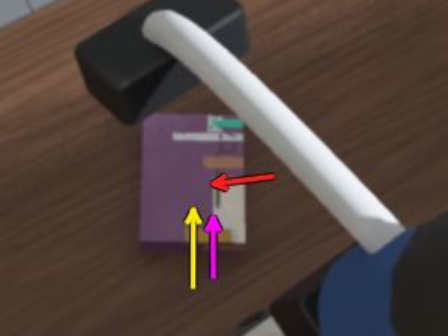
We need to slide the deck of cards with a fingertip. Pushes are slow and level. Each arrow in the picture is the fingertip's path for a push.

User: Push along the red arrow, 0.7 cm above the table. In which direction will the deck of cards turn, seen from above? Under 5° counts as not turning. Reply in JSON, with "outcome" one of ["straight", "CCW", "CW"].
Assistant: {"outcome": "straight"}
